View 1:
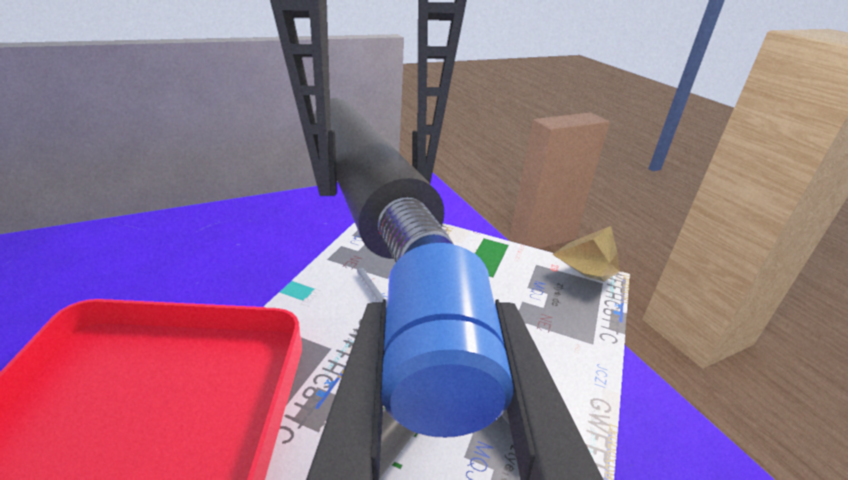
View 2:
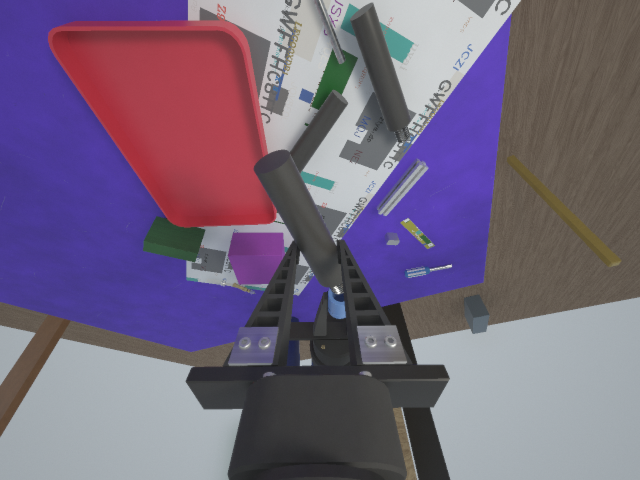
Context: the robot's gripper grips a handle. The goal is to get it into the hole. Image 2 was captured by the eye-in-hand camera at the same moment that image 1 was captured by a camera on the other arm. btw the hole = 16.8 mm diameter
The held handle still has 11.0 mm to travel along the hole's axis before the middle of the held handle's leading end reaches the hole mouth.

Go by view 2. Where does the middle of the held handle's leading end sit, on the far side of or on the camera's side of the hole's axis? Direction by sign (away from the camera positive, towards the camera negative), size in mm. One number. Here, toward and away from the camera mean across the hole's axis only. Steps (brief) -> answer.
View 2: leading end at (339, 286), hole at (340, 293)
View 1: leading end at (428, 259), hole at (438, 283)
Let g be the gap along the axis, d the offset away from view 2's camera, and s the offset to the right in view 2
s ≈ -2.1 mm
In view 2 it looks 5.5 mm out along the axis: 0.45 g + 0.89 d + 0.01 s = 5.5
In view 1 it looks 6.4 mm out along the axis: 0.63 g - 0.77 d + 0.05 s = 6.4
Solving: g = 11.1 mm, d = 0.6 mm
Final answer: 0.6

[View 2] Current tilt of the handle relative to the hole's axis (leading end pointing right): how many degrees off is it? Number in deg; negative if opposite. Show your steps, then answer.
Leading end at (339, 286)
50 mm back along its center line: (321, 253)
If it were straight, that would be at (342, 254)
The difference has a component of 21.7 px left
At about 1.36 px/mm, that's 21.7 / 1.36 = 16.0 mm
Its rear end leans asin(16.0 / 50) = 19° that way, so its leading end points right
Final answer: 19

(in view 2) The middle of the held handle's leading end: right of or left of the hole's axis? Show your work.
Leading end at (339, 286), hole at (340, 293)
Gap along the axis ≈ 11.0 mm
Pushed straight in, it lands at (338, 292)
Its miss has a component of 2.3 px left
Scale that way ≈ 1.09 px/mm
Offset = 2.3 / 1.09 = 2.1 mm
Final answer: left

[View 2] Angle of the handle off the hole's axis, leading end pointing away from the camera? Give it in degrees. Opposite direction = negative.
-1
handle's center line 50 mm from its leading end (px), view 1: (378, 183)
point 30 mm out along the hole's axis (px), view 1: (433, 217)
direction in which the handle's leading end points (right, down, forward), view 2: [0.33, 0.64, 0.70]
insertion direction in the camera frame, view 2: [0.01, 0.63, 0.78]
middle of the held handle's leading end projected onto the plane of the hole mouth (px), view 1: (430, 286)
